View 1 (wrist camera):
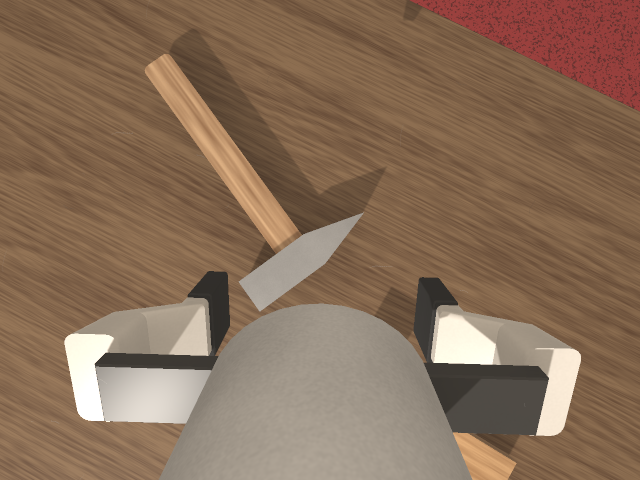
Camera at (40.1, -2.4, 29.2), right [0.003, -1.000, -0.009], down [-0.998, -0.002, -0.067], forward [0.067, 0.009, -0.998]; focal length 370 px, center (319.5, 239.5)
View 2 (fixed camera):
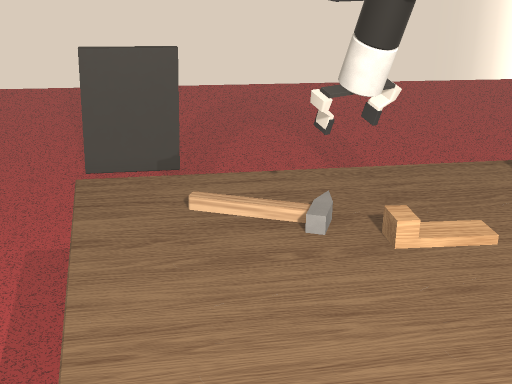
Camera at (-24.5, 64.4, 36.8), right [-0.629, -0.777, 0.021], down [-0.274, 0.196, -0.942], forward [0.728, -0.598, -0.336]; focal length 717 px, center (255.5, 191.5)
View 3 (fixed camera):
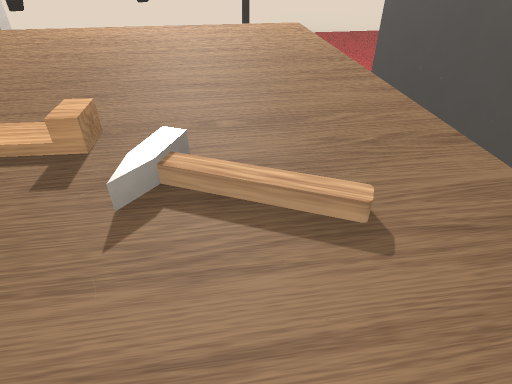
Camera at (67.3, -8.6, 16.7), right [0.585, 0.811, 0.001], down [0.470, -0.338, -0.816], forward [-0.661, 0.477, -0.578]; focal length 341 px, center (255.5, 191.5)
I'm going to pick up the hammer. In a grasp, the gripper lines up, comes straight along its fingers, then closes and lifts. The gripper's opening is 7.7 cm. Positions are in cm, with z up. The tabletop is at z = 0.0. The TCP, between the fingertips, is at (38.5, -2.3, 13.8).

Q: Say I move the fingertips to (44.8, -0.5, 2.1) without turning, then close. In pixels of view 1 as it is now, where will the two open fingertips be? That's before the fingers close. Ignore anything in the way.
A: (246, 198) and (350, 201)

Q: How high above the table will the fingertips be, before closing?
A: 2.1 cm

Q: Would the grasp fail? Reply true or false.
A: true
